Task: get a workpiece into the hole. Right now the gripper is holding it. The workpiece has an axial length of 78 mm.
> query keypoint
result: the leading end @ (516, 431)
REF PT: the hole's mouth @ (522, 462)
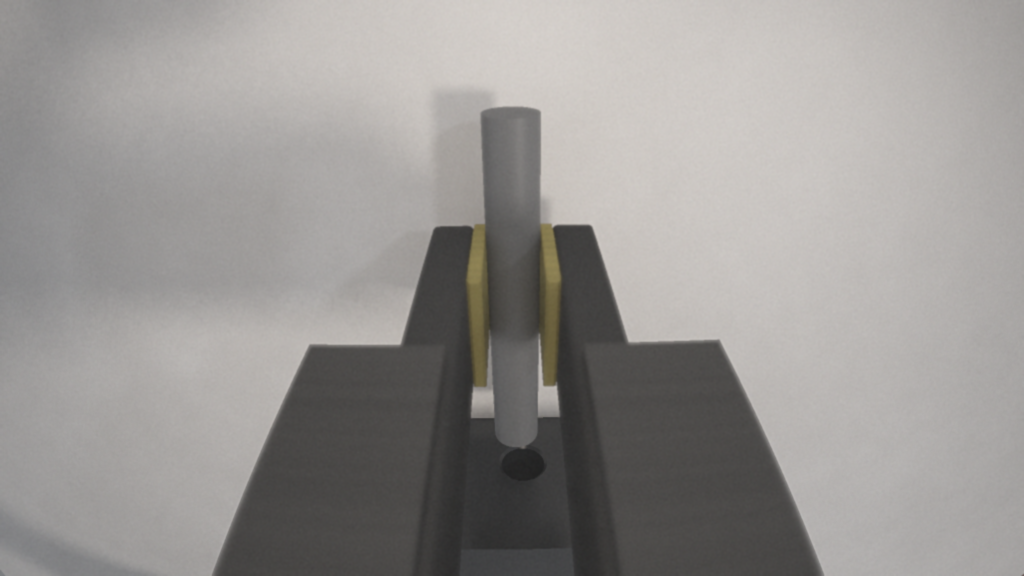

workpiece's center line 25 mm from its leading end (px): (515, 353)
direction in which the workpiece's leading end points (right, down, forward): [0.02, 0.85, 0.53]
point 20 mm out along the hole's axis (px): (522, 407)

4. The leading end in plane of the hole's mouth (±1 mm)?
no
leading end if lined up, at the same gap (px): (522, 440)
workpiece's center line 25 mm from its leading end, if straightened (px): (515, 353)
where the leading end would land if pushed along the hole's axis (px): (516, 453)

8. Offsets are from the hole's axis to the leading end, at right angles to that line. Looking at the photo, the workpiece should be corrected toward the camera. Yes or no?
Yes

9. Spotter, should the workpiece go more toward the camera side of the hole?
Yes

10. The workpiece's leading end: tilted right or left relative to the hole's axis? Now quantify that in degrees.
0°
